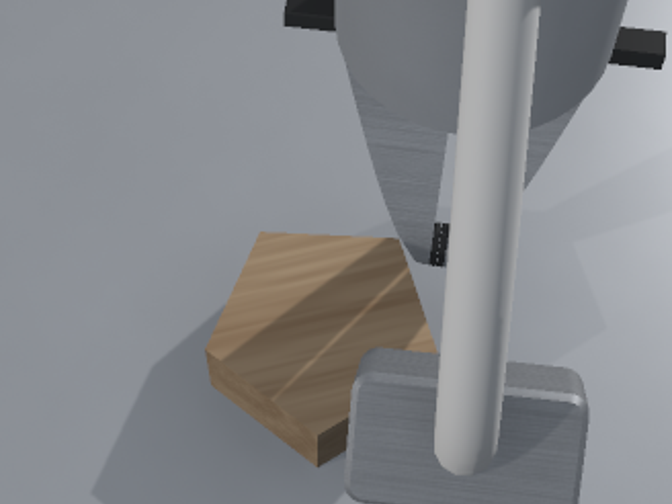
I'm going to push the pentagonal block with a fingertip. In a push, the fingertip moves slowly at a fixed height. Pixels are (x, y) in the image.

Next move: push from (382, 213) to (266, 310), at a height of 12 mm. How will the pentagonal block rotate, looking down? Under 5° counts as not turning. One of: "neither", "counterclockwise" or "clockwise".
counterclockwise
